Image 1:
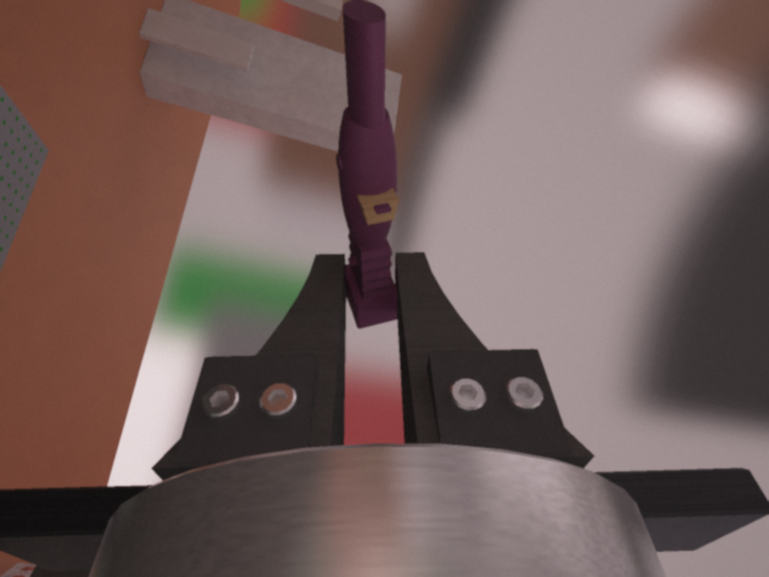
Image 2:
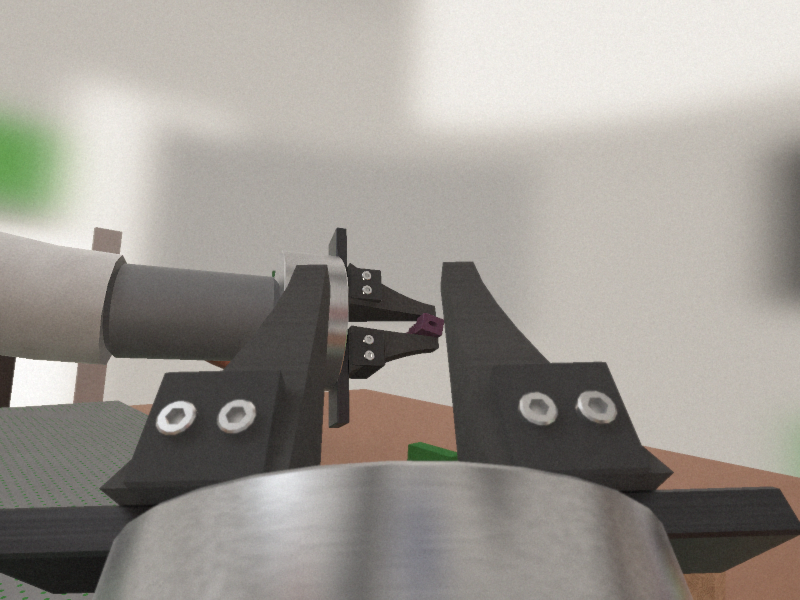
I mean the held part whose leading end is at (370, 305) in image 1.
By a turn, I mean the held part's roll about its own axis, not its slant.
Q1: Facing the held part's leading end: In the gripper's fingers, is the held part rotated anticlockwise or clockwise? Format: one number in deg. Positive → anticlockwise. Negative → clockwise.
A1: -16
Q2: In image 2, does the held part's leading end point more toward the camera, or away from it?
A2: Toward
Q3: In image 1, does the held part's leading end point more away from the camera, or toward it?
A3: Away
